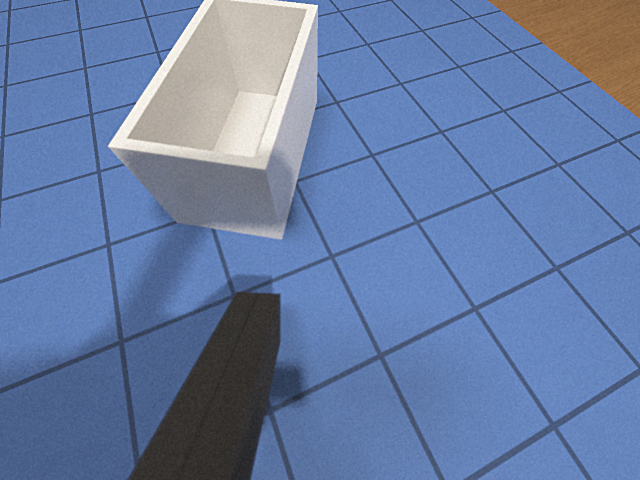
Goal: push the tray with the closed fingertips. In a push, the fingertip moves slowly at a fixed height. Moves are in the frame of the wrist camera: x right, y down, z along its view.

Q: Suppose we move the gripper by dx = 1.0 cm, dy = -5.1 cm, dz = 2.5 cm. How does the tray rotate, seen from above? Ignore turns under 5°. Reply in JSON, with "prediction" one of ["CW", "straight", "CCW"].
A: {"prediction": "CCW"}
